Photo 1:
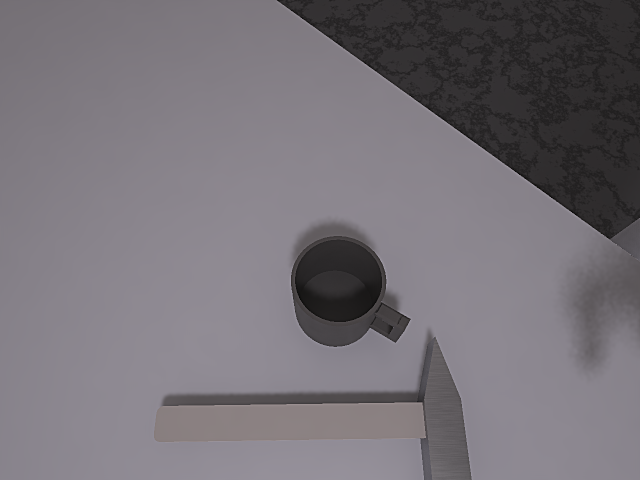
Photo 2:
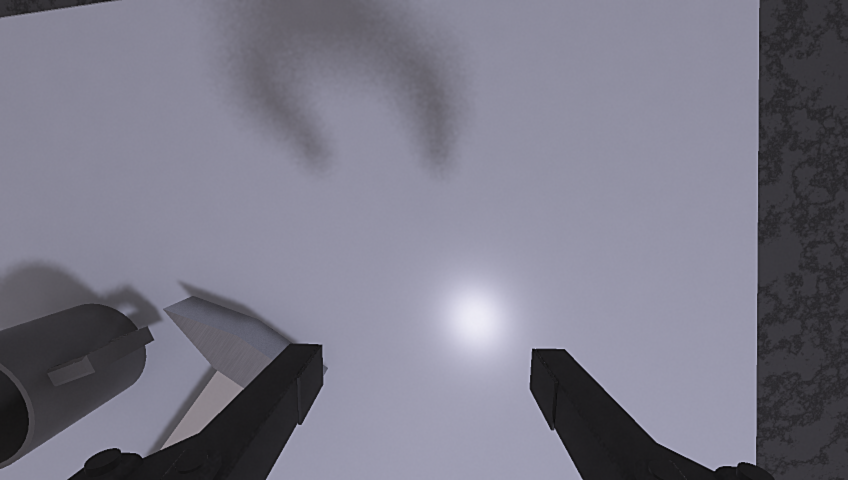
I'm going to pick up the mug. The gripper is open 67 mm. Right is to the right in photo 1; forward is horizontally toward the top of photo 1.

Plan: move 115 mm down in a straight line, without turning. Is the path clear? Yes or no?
Yes
